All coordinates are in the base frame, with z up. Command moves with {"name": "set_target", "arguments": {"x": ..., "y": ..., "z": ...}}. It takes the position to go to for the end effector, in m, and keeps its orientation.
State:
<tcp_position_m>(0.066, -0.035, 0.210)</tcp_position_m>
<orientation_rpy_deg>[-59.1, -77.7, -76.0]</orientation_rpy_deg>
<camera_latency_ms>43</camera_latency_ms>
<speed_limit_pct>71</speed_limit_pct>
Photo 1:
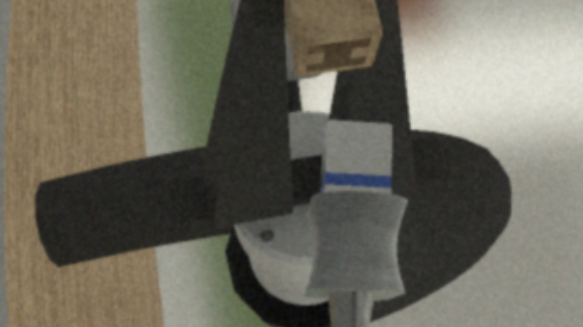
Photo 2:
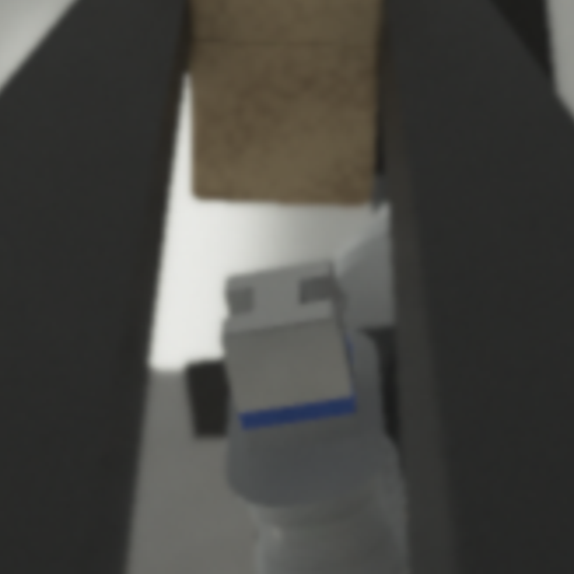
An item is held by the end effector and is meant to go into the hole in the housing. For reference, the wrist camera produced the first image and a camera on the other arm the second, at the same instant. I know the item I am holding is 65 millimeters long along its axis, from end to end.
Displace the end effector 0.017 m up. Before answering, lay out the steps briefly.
Now at (0.066, -0.035, 0.210)
Move by (0.000, 0.000, 0.017)
x: 0.066 + 0.000 = 0.066
y: -0.035 + 0.000 = -0.035
z: 0.210 + 0.017 = 0.227
Answer: {"name": "set_target", "arguments": {"x": 0.066, "y": -0.035, "z": 0.227}}
